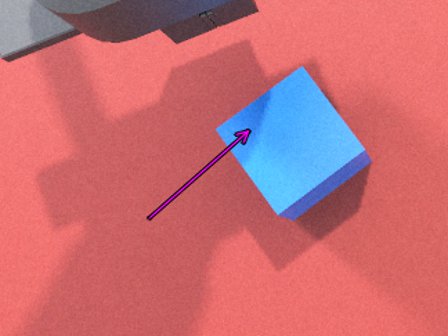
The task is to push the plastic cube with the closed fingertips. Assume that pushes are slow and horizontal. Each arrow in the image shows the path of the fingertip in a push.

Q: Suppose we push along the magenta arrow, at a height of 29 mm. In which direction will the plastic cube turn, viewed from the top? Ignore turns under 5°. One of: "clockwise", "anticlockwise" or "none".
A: clockwise
